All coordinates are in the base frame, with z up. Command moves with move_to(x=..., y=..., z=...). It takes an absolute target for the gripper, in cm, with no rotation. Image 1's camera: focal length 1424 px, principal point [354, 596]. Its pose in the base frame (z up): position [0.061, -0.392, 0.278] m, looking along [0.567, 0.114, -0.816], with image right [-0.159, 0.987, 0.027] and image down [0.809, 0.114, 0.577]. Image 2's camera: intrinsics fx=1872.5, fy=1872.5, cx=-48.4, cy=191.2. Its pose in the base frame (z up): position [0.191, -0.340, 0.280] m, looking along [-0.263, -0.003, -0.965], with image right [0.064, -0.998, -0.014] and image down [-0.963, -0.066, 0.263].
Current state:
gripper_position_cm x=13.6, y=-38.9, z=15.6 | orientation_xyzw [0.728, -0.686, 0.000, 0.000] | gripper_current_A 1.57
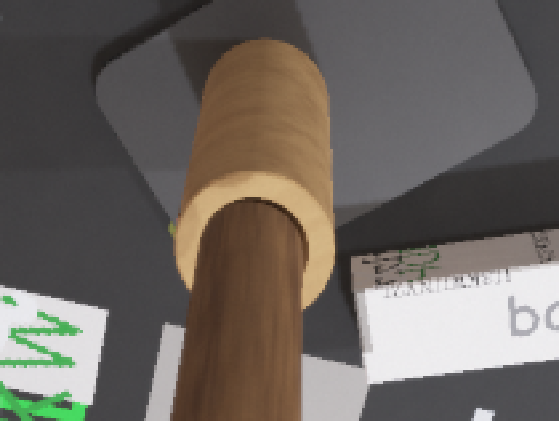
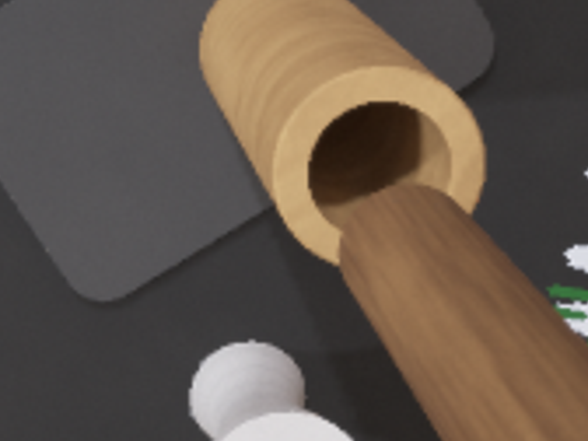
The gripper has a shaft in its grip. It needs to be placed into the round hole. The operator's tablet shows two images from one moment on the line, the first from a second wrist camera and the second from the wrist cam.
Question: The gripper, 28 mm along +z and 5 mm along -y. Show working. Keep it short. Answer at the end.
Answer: Now at x=13.6, y=-38.9, z=15.6
Move by x=0.0, y=-0.5, z=2.8
x: 13.6 + 0.0 = 13.6
y: -38.9 - 0.5 = -39.4
z: 15.6 + 2.8 = 18.4
So: move_to(x=13.6, y=-39.4, z=18.4)
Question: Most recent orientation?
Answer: [0.728, -0.686, 0.000, 0.000]
